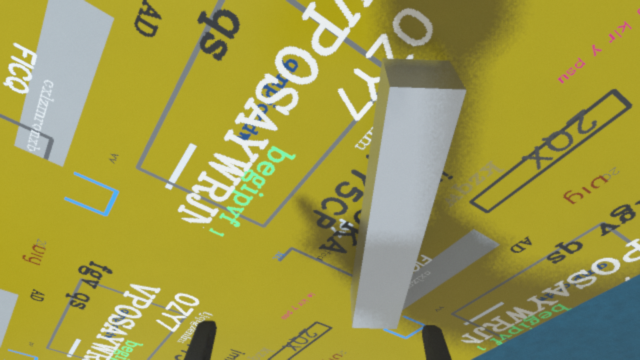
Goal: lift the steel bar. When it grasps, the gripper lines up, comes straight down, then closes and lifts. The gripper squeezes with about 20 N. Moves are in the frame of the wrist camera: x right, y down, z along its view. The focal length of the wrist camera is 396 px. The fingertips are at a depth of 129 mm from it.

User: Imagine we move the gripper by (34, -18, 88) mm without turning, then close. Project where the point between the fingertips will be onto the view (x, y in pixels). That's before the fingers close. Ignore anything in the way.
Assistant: (381, 233)

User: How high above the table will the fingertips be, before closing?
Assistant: 22 mm

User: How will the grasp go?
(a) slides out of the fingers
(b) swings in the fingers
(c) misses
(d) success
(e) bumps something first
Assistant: d

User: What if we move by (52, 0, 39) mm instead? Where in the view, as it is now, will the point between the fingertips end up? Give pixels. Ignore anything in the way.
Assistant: (442, 292)

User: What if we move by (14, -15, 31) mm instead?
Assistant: (353, 260)

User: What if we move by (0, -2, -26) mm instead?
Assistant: (318, 358)

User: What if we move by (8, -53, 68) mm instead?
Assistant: (336, 169)

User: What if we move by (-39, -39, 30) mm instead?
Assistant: (221, 201)
